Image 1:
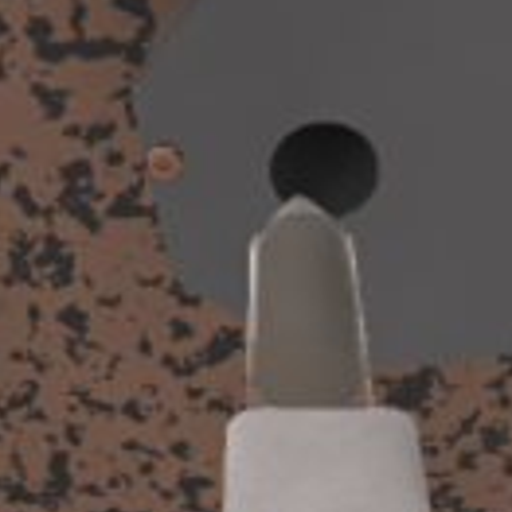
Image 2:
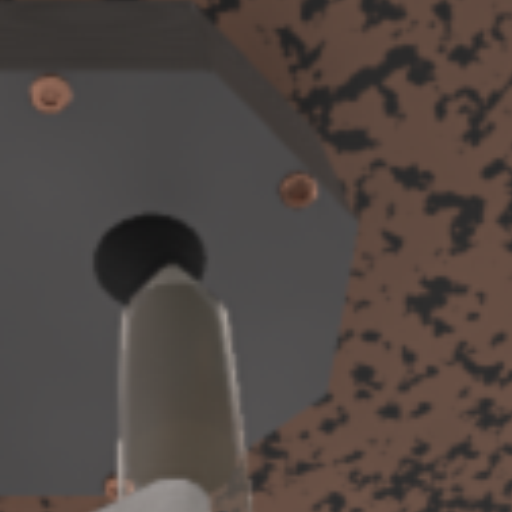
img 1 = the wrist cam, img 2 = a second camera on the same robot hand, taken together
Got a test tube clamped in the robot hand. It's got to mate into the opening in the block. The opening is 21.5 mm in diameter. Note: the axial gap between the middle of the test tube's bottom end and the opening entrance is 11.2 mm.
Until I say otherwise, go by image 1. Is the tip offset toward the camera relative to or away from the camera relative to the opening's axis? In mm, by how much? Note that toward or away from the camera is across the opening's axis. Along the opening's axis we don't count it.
1.3 mm away
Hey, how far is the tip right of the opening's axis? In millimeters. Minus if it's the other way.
-5.1
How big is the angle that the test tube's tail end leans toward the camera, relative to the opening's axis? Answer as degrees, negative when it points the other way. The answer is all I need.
-3
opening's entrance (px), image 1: (324, 171)
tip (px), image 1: (299, 206)
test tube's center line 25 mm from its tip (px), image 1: (303, 286)
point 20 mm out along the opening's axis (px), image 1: (328, 222)
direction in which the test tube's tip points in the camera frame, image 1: [0.00, -0.62, 0.78]
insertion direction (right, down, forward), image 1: [0.02, -0.58, 0.81]
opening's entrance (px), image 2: (149, 262)
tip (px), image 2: (171, 276)
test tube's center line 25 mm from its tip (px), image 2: (176, 360)
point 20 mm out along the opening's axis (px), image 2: (156, 325)
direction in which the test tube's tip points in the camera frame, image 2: [0.00, -0.62, 0.78]
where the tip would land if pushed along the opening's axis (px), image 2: (167, 243)
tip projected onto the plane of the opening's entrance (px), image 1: (298, 178)
